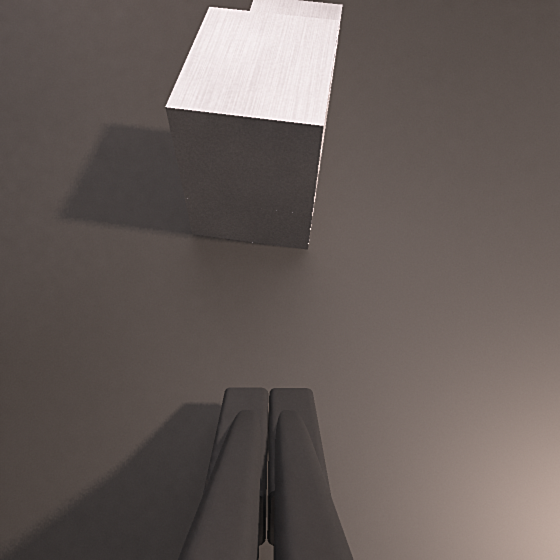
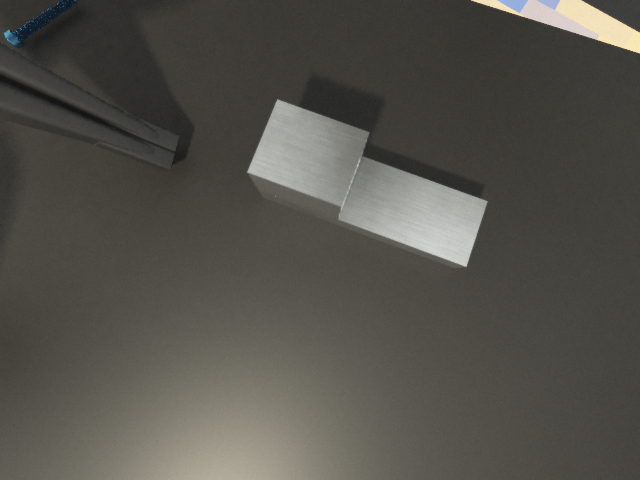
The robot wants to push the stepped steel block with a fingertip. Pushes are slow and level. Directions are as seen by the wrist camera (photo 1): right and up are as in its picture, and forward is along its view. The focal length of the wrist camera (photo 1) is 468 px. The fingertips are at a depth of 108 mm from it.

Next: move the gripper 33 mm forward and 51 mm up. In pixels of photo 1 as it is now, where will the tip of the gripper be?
(271, 206)

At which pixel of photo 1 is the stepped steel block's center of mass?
(271, 106)

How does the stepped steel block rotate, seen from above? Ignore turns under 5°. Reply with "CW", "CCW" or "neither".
neither

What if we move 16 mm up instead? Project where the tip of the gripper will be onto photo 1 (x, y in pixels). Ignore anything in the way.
(268, 340)
